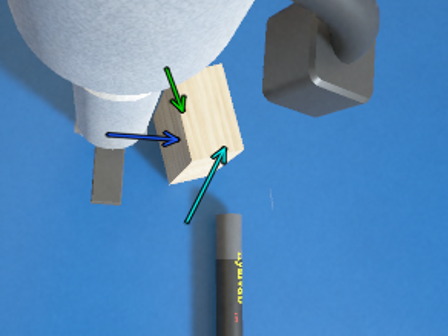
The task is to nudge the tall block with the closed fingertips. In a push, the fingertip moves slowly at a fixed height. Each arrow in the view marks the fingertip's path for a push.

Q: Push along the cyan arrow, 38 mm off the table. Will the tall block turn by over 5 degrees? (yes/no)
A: yes
